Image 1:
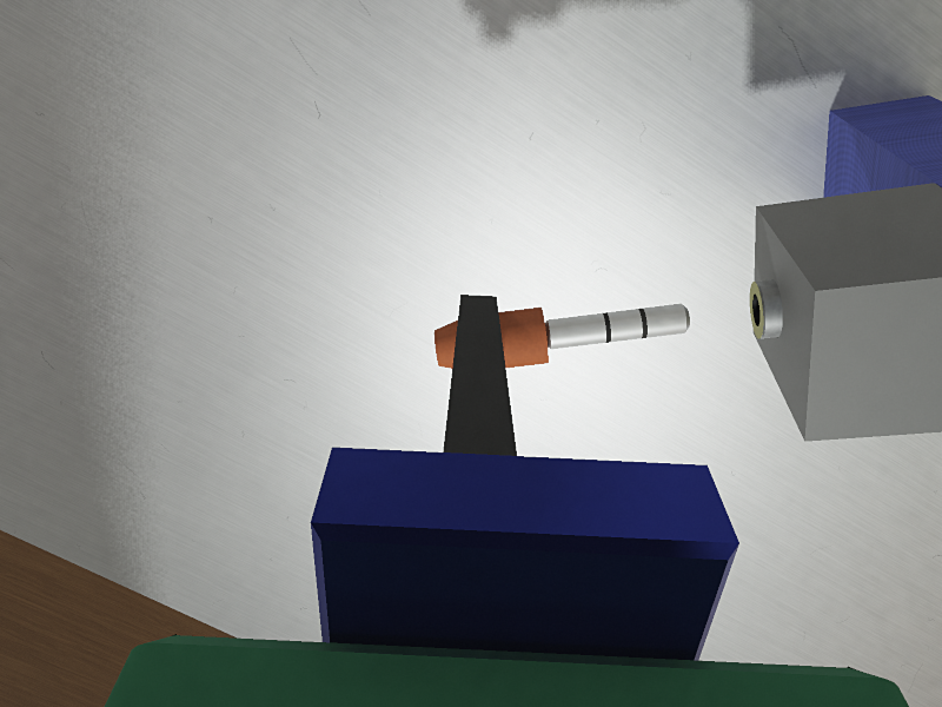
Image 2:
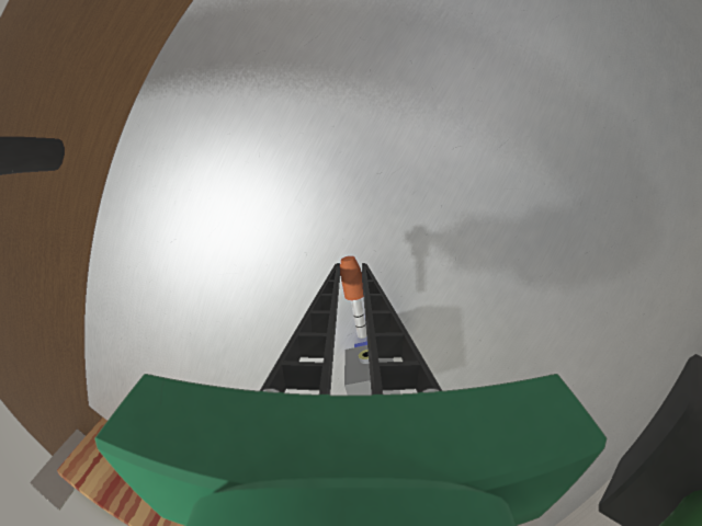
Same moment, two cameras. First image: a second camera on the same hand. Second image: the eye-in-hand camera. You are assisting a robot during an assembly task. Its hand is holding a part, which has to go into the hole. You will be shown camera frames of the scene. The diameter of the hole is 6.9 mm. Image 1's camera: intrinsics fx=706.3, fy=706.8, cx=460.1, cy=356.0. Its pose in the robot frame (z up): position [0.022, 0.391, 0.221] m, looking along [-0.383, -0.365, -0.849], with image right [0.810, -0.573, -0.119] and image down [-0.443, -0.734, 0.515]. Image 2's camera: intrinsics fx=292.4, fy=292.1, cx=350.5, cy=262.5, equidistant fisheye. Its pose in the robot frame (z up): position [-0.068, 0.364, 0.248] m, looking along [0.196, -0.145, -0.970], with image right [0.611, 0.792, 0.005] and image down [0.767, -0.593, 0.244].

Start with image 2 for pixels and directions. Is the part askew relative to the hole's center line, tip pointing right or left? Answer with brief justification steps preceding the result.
Tip at [362, 336]
50 mm back along its center line: [348, 263]
If it were straight, that would be at [344, 261]
The difference has a component of 3.8 px right
At about 1.77 px/mm, that's 3.8 / 1.77 = 2.1 mm
Its rear end leans asin(2.1 / 50) = 2° that way, so its tip points left
=> left

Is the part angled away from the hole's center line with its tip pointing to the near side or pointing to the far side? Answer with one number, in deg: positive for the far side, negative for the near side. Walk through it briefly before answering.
If it were straight, the part would be seen about 62° from end-on
It's seen about 54° from end-on
Its rear end leans 62 - 54 = 8° to the near side, so its tip points to the far side
=> 8

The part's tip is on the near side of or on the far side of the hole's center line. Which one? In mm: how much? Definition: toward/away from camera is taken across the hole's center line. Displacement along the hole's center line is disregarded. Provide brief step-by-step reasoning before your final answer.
Image 2: tip at [362, 336], hole at [367, 354]
Image 1: tip at [687, 317], hole at [756, 310]
Let g be the gap along the axis, d the offset away from image 2's camera, and s the offset to the right in image 2
s ≈ 0.0 mm
In image 2 it looks 11.7 mm out along the axis: 0.85 g + 0.53 d = 11.7
In image 1 it looks 13.5 mm out along the axis: 0.98 g + 0.18 d - 0.08 s = 13.5
Solving: g = 13.8 mm, d = 0.0 mm
=> 0.0 mm

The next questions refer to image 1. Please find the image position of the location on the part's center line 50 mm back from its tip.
[451, 346]

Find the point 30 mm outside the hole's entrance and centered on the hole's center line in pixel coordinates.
[608, 325]

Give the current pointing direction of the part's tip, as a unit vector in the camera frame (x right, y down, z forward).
[0.99, -0.12, -0.06]

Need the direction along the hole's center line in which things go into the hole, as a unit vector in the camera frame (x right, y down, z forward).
[0.98, -0.10, -0.20]

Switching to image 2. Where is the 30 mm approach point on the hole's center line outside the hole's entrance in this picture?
[357, 313]

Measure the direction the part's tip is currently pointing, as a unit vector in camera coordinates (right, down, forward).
[0.17, 0.92, 0.36]

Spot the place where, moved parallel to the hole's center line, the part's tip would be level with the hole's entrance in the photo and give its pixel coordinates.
[367, 354]

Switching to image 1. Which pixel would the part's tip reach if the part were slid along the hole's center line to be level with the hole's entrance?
[756, 310]
